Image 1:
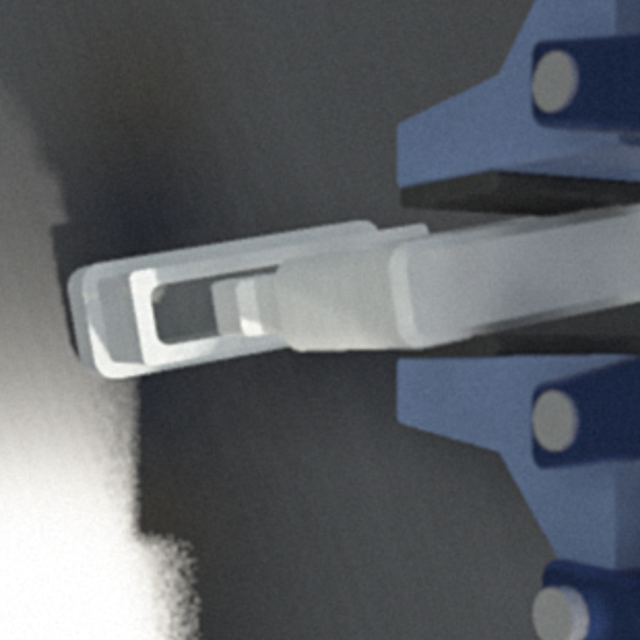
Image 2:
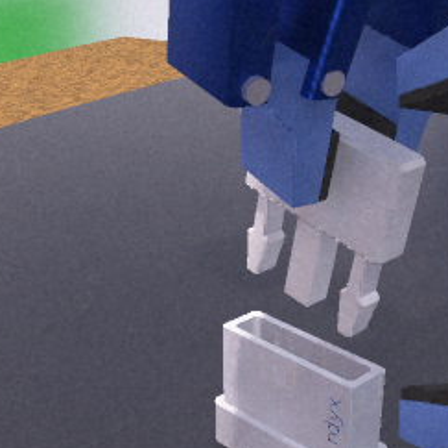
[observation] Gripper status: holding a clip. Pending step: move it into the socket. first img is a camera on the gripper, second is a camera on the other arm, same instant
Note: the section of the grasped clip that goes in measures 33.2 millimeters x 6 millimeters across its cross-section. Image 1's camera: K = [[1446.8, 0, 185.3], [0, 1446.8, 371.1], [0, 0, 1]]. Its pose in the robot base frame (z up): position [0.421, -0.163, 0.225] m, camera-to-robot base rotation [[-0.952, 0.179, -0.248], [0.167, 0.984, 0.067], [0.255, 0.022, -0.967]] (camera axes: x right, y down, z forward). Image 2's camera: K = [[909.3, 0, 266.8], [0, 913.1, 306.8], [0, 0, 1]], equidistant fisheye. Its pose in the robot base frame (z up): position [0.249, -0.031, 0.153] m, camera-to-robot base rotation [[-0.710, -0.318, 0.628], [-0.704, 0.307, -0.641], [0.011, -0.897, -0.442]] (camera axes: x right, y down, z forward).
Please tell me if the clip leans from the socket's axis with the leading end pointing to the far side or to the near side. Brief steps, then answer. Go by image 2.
If it were straight, the clip would be seen about 65° from end-on
It's seen about 56° from end-on
Its rear end leans 65 - 56 = 9° to the near side, so its leading end points to the far side
=> Far side

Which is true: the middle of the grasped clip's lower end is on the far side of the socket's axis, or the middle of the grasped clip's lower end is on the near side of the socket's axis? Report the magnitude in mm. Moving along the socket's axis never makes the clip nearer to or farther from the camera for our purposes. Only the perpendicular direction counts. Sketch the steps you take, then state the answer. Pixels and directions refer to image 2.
Image 2: leading end at (304, 296), socket at (300, 346)
Image 1: leading end at (329, 288), socket at (289, 293)
Let g be the gap along the axis, d the offset away from image 2's camera, and s the offset to the right in image 2
s ≈ 0.5 mm
In image 2 it looks 10.4 mm out along the axis: 0.88 g + 0.48 d = 10.4
In image 1 it looks 4.6 mm out along the axis: 0.33 g - 0.68 d + 0.65 s = 4.6
Solving: g = 12.1 mm, d = -0.4 mm
=> Near side, 0.4 mm

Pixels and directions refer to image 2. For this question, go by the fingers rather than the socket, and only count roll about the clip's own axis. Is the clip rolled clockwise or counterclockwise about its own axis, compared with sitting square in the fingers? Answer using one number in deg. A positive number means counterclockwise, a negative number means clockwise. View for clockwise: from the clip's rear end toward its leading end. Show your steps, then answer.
Across its leading end, its midline runs from (255, 263) to (357, 333)
Square in the fingers, that would run from (265, 260) to (348, 336)
So it's rolled about 10° counterclockwise
=> +10
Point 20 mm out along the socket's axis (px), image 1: (349, 287)
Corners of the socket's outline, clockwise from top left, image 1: (147, 286), (414, 240), (423, 299), (158, 347)
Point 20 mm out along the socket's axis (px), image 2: (303, 261)
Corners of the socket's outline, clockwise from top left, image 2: (233, 325), (256, 315), (373, 369), (350, 382)
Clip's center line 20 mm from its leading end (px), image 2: (321, 213)
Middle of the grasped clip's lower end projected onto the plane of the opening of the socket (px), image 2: (303, 347)
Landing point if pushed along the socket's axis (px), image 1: (294, 291)
